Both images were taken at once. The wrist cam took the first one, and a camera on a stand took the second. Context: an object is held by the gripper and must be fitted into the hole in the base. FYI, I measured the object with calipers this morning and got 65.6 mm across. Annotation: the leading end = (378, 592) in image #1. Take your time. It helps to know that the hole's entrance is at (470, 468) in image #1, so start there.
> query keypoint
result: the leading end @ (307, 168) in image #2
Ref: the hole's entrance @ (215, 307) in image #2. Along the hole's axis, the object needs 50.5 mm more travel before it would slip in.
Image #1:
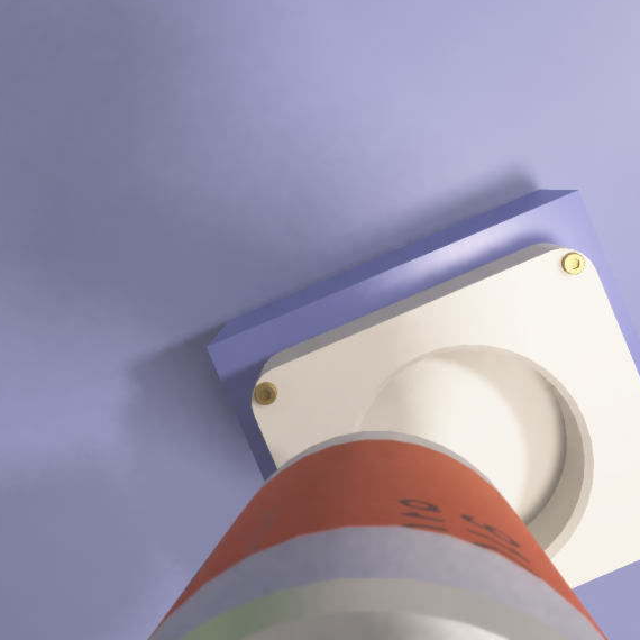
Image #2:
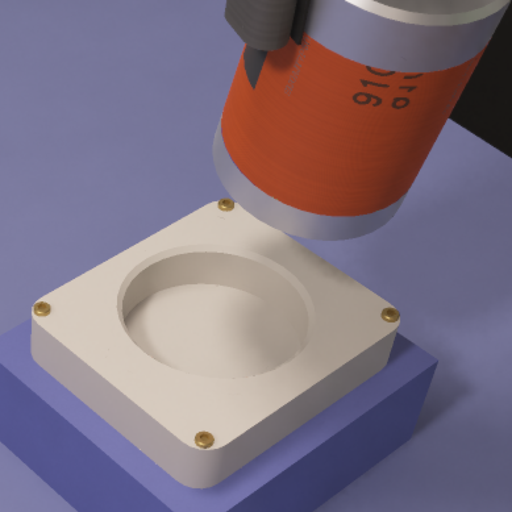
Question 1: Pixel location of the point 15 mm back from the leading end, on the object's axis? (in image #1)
(378, 624)
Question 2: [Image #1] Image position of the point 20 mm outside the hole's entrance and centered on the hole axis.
(484, 500)
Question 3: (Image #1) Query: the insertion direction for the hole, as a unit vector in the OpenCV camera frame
[-0.03, -0.03, 1.00]
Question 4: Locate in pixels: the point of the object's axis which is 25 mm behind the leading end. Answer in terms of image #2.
(331, 112)
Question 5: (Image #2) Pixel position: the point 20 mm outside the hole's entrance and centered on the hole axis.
(222, 264)
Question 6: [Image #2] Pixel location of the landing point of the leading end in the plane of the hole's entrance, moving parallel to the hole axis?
(282, 284)
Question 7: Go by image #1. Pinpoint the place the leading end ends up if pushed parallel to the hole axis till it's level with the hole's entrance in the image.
(370, 486)
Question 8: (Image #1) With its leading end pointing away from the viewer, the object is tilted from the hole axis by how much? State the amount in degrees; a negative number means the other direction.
12
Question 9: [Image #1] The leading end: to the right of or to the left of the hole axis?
Left
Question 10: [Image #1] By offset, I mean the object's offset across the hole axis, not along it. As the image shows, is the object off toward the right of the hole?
No
